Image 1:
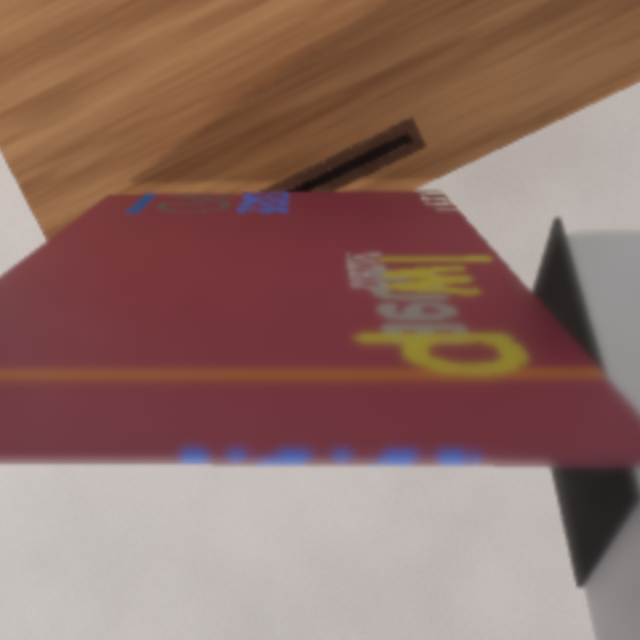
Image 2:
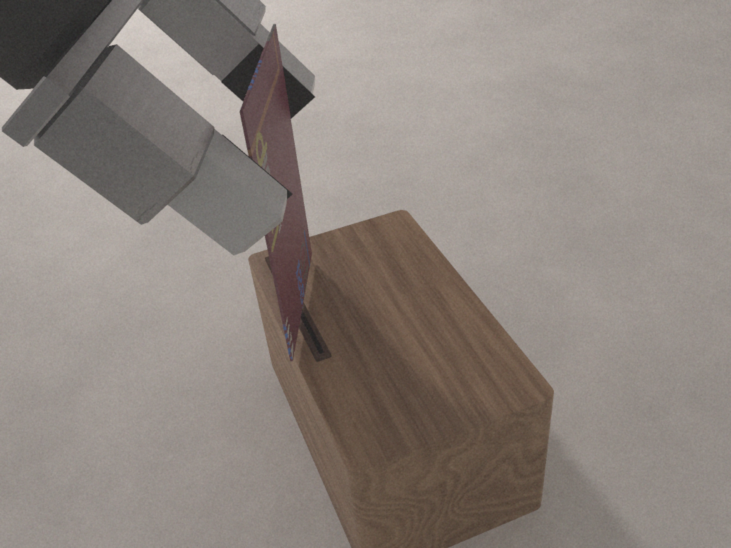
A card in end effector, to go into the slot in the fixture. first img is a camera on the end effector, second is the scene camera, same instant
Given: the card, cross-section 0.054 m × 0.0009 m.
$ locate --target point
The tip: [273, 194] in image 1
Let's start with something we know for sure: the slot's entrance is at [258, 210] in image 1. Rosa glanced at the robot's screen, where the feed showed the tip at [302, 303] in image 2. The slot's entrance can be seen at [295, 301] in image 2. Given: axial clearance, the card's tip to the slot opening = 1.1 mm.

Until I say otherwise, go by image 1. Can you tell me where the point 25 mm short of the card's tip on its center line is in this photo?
[264, 229]

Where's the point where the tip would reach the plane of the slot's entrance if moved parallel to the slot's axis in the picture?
[273, 193]

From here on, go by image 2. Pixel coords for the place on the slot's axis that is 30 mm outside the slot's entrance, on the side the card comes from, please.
[282, 230]

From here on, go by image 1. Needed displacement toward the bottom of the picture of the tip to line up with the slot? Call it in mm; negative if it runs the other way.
2.9

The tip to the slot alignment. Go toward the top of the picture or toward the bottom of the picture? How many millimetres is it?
2.9 mm down

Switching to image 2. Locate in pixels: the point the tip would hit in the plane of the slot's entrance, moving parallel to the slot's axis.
[302, 306]

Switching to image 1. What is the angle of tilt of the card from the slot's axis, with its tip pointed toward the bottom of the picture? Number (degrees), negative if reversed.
0.0

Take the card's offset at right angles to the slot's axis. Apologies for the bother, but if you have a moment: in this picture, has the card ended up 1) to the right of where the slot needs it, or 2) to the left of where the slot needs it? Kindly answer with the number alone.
1

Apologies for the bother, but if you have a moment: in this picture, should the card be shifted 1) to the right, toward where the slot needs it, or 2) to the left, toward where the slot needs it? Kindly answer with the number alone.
2

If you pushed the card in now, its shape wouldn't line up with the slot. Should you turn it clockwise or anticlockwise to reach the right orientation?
Turn it anticlockwise.

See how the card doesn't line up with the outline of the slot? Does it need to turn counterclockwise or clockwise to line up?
counterclockwise

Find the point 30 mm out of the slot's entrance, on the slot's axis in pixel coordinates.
[244, 257]

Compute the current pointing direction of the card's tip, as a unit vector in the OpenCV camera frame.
[0.05, -0.08, 1.00]

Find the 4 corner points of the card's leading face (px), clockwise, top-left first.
[117, 194], [432, 189], [432, 195], [117, 199]

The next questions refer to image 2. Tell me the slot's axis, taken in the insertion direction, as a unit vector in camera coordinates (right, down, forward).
[0.08, 0.77, 0.64]

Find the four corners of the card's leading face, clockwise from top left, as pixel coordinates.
[309, 256], [311, 256], [293, 358], [290, 358]

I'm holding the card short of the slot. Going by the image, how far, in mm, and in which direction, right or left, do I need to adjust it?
2.1 mm, left

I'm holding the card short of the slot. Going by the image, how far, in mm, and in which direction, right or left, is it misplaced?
2.1 mm, right
